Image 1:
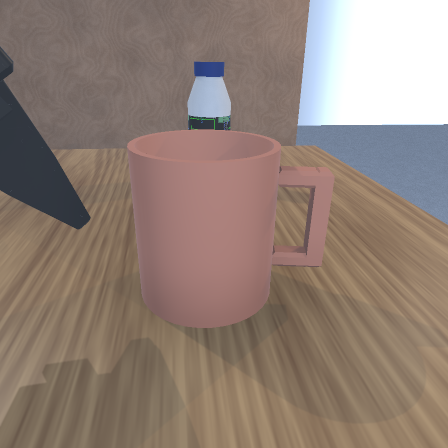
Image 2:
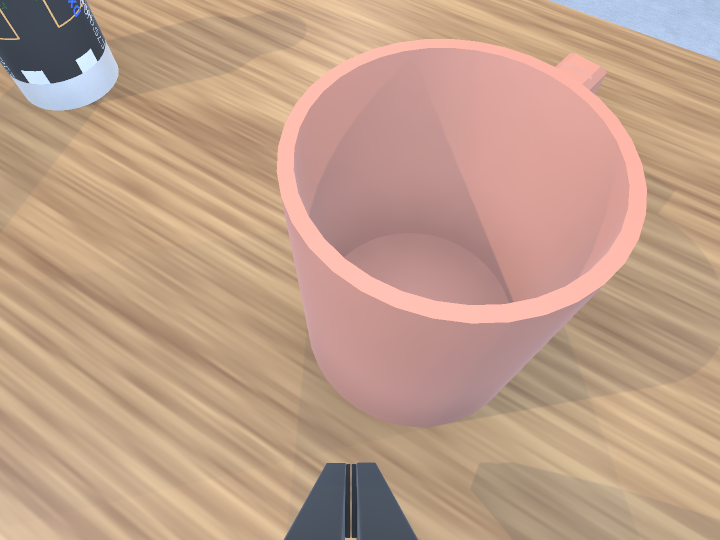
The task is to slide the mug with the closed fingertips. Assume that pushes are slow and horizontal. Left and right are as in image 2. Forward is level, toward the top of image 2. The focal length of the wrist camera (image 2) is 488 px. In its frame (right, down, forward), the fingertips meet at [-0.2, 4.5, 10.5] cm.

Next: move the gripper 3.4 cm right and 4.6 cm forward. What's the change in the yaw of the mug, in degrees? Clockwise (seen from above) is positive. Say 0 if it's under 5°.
-19
